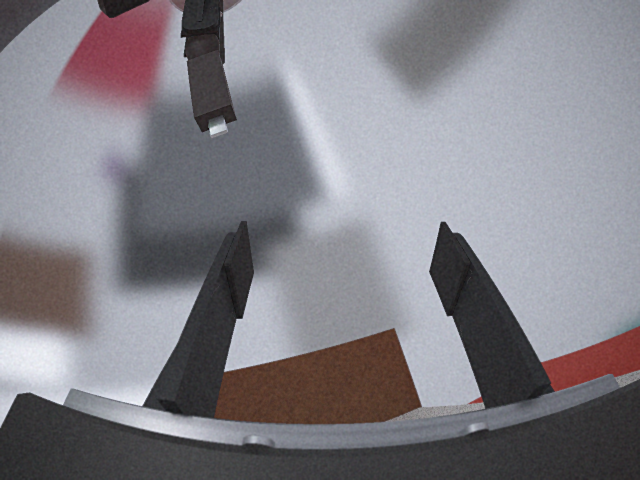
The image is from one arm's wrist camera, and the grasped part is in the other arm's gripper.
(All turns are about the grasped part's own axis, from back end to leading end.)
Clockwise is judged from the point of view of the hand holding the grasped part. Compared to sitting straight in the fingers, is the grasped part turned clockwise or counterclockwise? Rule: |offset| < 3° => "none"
Clockwise

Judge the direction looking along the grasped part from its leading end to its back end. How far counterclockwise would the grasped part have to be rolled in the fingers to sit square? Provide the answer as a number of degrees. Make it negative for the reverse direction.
-11

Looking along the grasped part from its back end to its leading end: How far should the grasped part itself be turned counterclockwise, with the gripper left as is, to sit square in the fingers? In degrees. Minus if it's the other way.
11

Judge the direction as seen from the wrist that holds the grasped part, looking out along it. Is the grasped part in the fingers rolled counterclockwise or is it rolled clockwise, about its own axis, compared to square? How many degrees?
Clockwise, 11°
